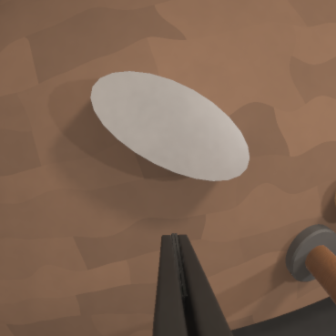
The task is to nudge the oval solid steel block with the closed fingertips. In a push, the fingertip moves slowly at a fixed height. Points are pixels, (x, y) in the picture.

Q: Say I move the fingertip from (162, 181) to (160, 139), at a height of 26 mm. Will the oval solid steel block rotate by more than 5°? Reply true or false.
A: true

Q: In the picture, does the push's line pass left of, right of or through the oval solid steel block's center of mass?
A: Left of it

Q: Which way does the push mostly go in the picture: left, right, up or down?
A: up
